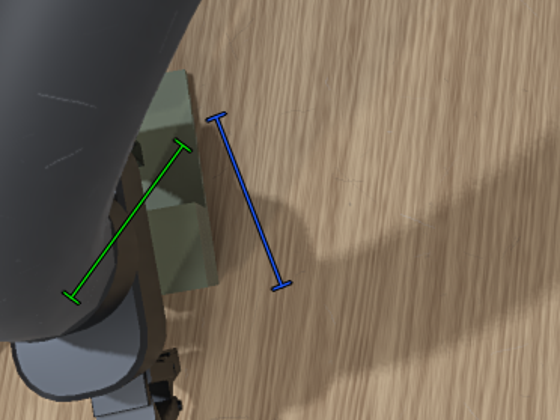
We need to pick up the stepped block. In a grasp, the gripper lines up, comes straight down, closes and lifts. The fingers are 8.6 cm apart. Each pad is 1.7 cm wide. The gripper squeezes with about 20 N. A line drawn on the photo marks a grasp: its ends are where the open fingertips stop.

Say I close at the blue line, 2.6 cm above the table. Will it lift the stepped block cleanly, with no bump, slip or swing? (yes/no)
no
